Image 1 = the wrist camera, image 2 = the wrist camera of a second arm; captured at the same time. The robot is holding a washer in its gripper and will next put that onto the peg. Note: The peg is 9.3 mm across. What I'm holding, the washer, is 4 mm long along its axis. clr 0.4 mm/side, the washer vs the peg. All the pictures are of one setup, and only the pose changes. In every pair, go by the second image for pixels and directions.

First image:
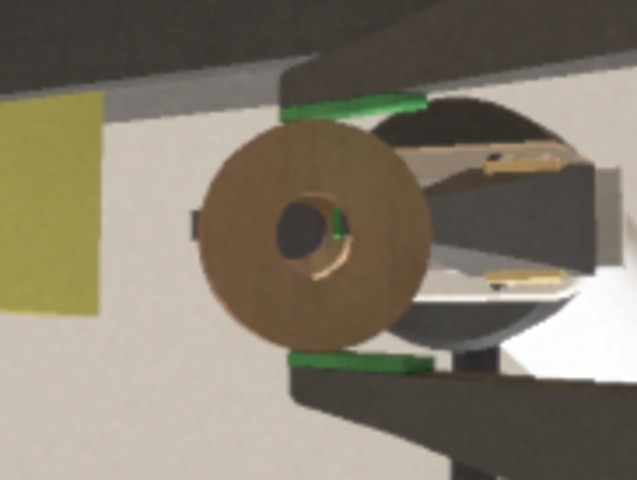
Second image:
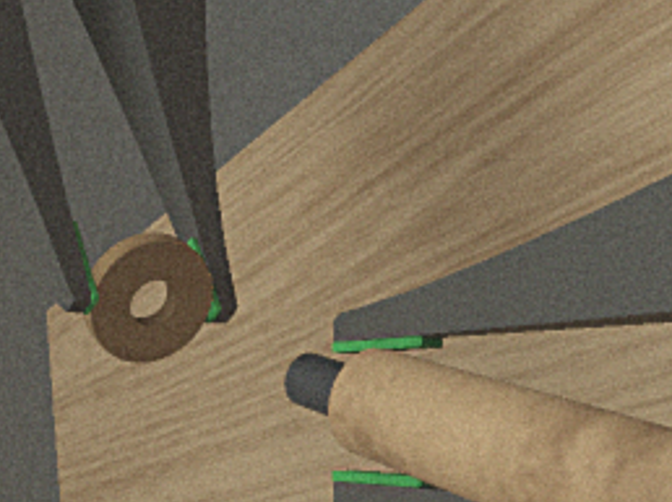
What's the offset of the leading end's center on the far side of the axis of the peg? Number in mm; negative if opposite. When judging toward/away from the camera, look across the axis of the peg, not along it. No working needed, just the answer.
-2
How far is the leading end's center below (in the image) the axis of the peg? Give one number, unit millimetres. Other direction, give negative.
-5
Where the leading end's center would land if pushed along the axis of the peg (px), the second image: (305, 350)

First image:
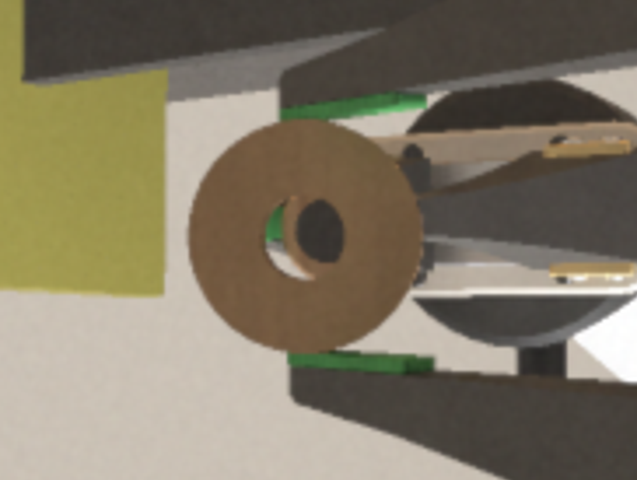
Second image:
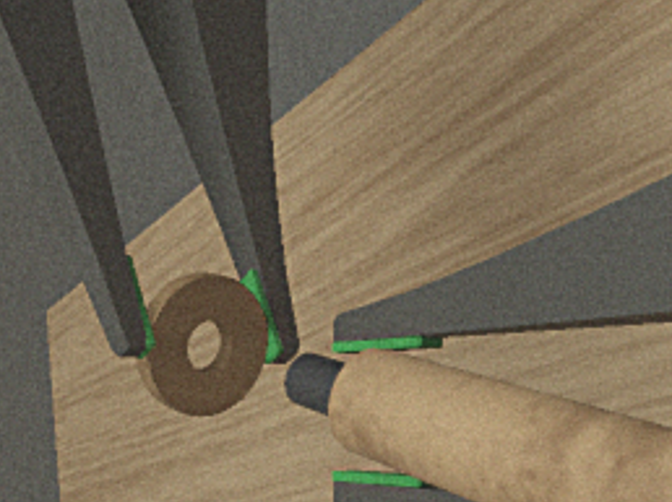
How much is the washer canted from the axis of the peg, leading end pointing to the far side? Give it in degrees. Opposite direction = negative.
-1
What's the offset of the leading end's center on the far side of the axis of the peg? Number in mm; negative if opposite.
0
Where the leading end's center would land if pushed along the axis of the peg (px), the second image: (304, 379)
